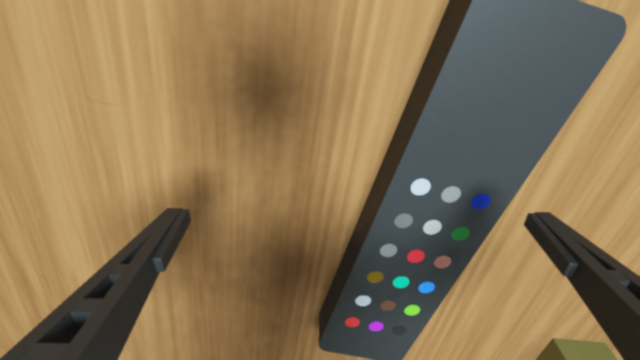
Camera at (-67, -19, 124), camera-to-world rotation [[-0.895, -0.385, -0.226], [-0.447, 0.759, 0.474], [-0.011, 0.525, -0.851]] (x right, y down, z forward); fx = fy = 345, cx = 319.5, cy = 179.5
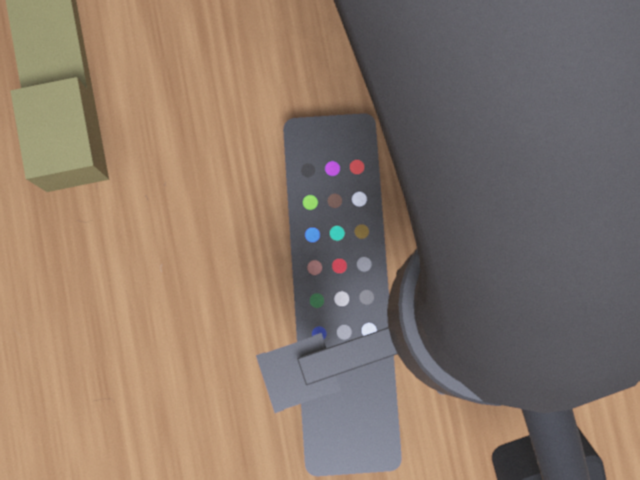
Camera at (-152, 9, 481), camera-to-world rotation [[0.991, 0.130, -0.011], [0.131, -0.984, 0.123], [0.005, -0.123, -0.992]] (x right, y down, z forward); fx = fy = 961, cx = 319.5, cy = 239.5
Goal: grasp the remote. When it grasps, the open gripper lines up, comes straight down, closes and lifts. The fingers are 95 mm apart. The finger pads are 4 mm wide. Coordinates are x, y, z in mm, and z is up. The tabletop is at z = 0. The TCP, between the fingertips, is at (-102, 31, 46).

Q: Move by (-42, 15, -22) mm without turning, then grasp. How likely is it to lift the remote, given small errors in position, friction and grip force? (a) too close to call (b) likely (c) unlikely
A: c

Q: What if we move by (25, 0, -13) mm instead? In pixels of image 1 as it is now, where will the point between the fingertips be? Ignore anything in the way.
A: (281, 159)

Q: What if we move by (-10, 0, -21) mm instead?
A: (378, 190)

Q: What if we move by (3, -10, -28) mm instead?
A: (356, 142)

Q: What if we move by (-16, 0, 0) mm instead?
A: (403, 235)

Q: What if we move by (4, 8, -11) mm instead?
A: (330, 207)

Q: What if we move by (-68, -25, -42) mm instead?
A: (527, 169)

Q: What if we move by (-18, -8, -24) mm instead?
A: (407, 176)
